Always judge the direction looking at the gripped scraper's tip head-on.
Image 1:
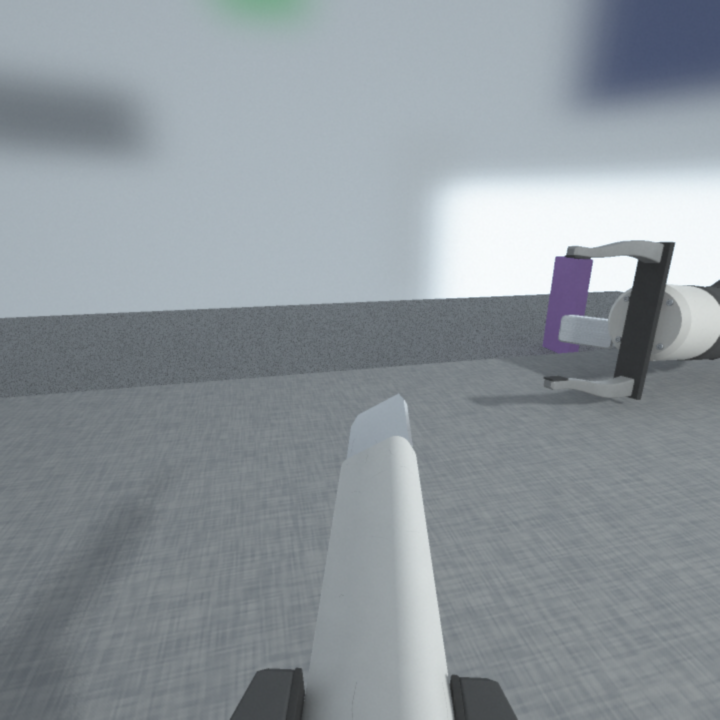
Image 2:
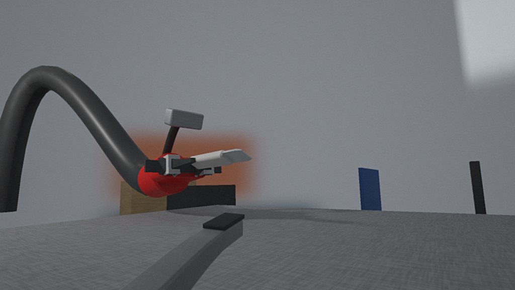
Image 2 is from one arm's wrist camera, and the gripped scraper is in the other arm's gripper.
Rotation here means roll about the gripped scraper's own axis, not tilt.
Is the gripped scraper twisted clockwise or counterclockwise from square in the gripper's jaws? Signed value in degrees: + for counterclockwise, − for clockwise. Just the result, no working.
-30.9
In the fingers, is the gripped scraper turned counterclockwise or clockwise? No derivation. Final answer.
Clockwise
